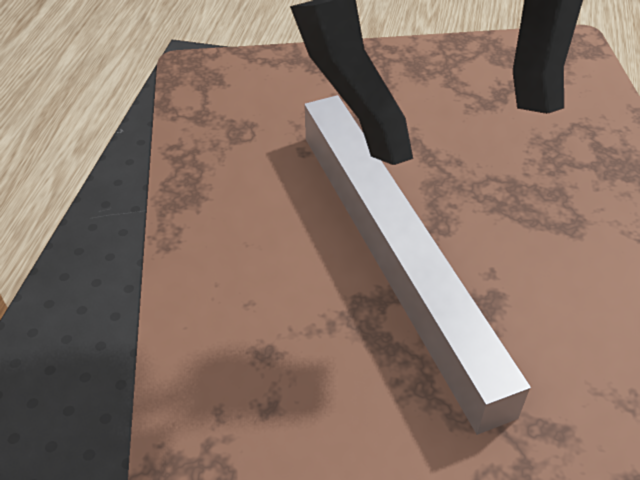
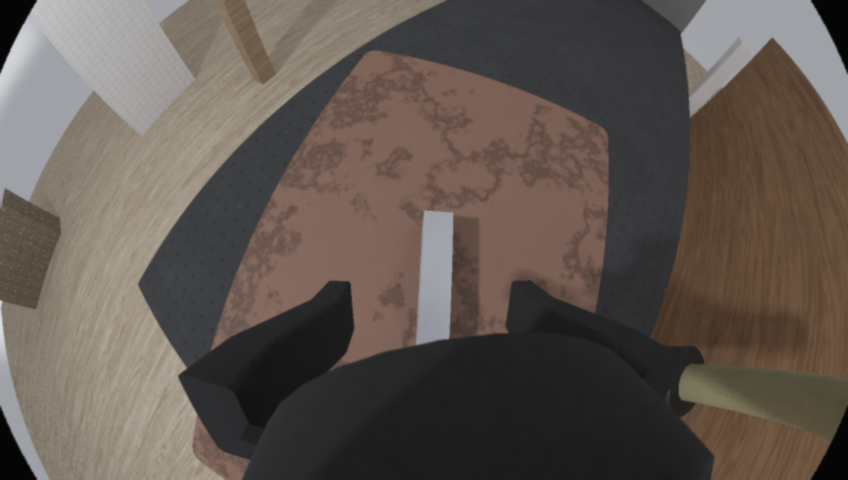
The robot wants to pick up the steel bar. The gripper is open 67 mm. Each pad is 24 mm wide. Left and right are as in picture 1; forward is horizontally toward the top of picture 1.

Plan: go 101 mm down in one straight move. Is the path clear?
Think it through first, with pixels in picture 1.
Path of the gripper's tip: [468, 132] to [442, 275]
Height above the table: 122 mm to 21 mm
Nothing is in the way.
Answer: Yes
